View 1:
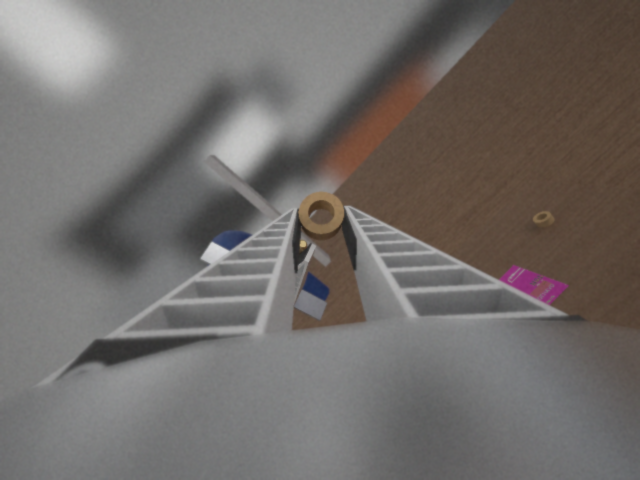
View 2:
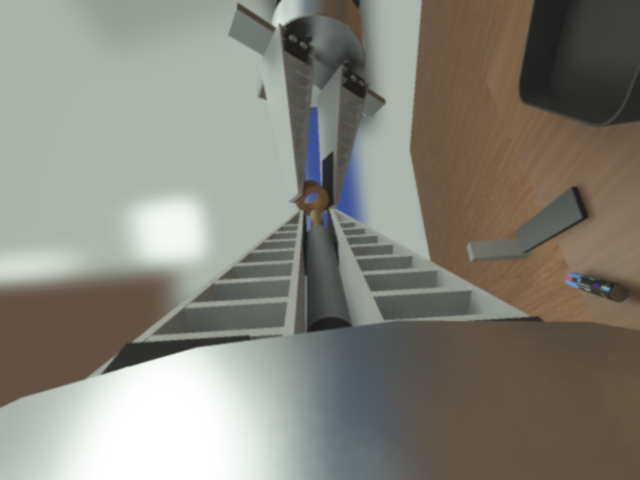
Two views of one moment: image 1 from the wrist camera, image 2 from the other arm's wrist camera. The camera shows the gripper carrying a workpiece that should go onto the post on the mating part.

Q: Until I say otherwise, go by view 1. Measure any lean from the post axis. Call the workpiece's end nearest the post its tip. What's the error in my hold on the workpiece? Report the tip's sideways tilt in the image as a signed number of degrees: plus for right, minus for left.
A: 20.5°
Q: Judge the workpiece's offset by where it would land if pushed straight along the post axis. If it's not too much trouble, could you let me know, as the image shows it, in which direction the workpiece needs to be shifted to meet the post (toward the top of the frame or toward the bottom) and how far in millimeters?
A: Toward the bottom of the frame, 1.8 mm
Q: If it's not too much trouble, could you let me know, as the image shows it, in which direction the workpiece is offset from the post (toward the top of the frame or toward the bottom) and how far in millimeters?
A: Toward the top of the frame, 1.8 mm
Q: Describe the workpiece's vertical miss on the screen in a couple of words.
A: Too far up
